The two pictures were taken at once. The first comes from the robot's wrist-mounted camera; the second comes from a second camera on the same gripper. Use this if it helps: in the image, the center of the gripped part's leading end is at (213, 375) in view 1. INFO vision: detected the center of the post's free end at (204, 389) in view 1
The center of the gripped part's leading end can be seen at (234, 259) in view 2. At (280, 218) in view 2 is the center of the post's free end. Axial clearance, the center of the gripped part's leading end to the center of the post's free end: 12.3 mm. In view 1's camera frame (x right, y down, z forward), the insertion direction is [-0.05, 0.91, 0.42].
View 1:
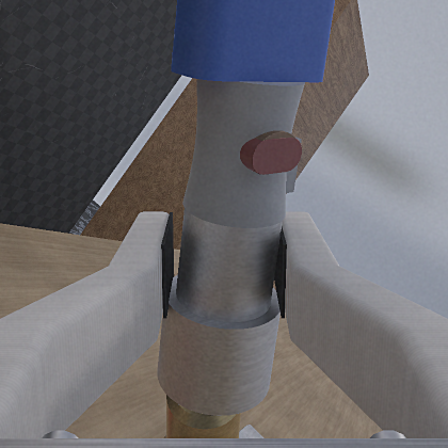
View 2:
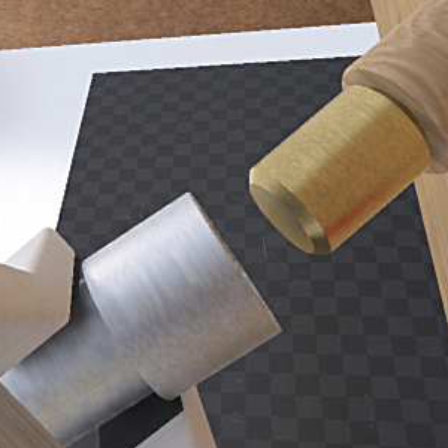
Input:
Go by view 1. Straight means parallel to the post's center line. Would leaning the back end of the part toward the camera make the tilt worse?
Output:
No
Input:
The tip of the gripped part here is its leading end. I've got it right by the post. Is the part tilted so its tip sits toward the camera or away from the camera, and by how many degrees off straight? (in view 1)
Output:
Tip toward the camera, 12°
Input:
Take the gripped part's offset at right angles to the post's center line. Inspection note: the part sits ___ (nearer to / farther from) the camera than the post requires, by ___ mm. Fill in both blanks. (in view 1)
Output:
Nearer to, 5.9 mm
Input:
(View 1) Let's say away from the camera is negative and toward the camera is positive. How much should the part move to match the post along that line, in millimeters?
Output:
-5.9 mm
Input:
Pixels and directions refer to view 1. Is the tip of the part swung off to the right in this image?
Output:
No.
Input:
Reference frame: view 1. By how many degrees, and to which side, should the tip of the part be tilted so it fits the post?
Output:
4° to the right
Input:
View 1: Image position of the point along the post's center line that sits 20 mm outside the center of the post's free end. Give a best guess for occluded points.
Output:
(207, 333)
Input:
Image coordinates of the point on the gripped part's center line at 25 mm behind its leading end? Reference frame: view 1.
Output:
(224, 284)
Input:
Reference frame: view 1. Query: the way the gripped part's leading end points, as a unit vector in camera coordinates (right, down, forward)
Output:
[-0.11, 0.97, 0.22]
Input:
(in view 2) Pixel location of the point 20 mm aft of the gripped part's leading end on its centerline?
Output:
(138, 321)
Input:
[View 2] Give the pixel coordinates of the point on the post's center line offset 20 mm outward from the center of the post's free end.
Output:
(197, 289)
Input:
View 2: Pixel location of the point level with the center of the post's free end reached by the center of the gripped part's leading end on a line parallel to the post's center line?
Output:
(288, 213)
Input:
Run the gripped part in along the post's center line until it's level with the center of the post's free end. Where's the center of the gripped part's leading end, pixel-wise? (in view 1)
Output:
(211, 408)
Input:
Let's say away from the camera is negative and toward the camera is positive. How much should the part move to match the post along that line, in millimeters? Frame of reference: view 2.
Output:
-6.3 mm
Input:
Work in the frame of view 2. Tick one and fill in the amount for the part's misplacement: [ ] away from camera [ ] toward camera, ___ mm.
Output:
Toward camera, 6.3 mm
